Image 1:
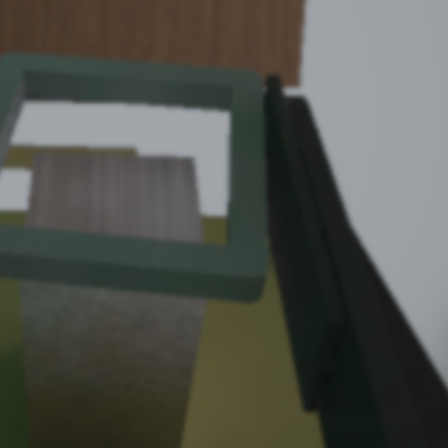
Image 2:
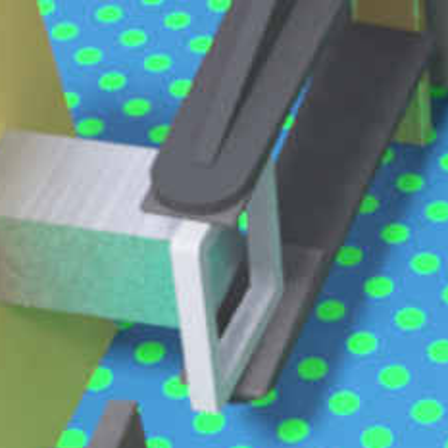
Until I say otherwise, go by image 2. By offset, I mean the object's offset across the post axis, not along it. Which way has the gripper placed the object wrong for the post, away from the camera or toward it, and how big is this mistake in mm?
Toward the camera, 3.1 mm.

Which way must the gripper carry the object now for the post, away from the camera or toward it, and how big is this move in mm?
Away from the camera, 3.1 mm.

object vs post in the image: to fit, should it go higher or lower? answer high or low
high

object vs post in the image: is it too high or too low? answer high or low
low

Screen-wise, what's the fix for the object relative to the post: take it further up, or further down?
Take it further up on the screen.

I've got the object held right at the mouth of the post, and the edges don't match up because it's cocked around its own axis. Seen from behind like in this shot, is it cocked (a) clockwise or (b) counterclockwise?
a

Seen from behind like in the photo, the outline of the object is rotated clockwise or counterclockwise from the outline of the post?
clockwise

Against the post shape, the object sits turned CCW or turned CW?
CW

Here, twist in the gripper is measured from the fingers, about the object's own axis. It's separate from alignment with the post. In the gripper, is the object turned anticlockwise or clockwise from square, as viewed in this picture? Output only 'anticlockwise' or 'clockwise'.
clockwise
